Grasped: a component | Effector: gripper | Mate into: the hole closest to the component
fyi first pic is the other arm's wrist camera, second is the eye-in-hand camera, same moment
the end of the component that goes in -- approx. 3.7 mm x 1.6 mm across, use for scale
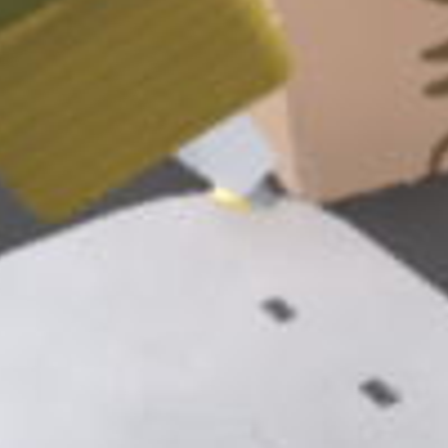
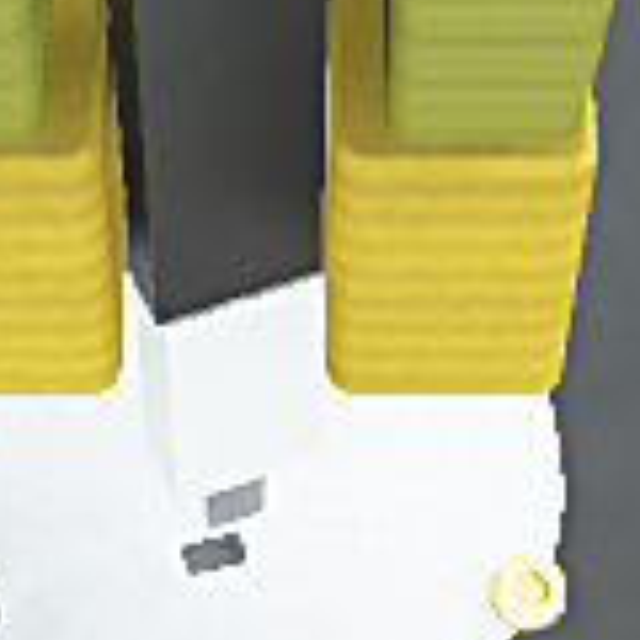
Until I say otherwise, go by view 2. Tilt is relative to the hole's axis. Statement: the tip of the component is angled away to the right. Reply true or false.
true

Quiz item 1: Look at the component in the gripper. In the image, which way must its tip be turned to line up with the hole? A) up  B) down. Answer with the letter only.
A

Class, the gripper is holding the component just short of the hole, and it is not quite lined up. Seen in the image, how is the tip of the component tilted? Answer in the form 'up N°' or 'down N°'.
down 25°

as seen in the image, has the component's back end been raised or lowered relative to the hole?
it's been raised.

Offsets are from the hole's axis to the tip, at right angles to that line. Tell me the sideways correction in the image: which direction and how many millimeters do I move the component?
Right, 1.3 mm

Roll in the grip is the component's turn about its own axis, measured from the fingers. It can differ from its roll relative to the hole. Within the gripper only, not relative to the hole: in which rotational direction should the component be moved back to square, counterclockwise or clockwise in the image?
Clockwise
